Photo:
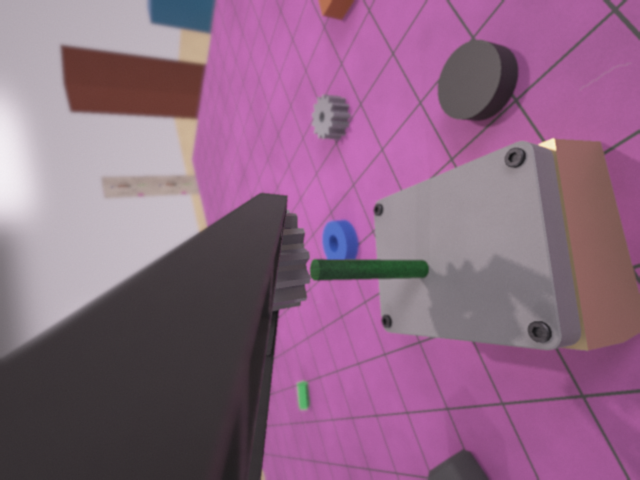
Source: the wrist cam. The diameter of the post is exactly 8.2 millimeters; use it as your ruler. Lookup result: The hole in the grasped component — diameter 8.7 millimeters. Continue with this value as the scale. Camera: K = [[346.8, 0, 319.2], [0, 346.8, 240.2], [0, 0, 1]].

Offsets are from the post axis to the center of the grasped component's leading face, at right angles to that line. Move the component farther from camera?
Yes

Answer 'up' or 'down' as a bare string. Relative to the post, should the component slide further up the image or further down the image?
down

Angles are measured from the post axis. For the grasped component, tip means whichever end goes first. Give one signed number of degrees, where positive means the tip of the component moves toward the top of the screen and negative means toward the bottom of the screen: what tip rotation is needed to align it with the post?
-7

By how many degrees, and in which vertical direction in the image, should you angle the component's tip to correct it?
7° down

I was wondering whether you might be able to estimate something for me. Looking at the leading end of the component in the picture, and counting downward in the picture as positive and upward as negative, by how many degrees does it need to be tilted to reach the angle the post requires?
+7°

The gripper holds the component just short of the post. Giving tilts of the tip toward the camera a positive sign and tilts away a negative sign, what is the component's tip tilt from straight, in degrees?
+5°

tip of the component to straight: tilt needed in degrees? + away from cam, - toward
+5°
